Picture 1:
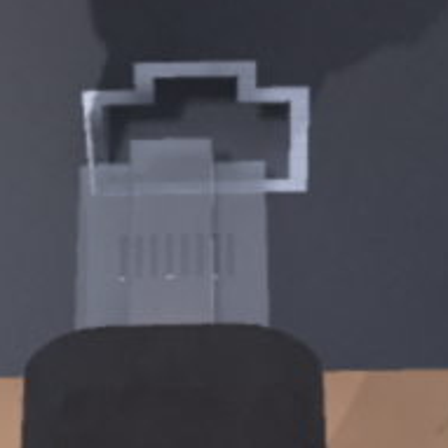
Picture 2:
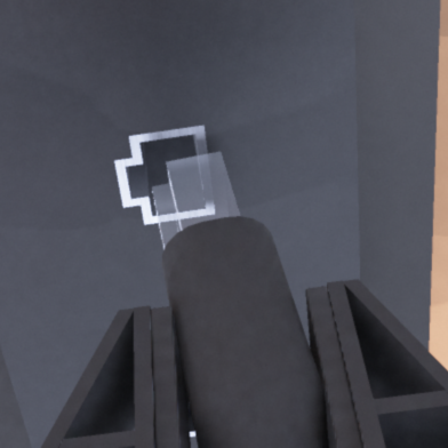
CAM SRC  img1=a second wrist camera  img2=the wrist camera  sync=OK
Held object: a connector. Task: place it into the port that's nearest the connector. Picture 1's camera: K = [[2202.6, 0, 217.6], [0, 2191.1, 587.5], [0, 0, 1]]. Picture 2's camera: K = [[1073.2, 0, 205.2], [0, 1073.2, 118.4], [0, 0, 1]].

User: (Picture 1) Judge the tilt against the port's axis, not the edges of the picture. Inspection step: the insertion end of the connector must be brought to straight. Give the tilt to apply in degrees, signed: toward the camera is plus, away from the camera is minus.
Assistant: -3°
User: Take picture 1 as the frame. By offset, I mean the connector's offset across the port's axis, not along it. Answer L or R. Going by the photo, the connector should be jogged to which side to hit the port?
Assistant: R
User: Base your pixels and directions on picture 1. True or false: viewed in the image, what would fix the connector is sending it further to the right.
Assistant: True
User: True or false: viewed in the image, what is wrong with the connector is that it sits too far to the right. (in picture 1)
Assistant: False
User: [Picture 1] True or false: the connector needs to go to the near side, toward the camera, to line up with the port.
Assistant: True
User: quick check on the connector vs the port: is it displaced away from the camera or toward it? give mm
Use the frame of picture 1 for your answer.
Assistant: away from the camera, 2.8 mm
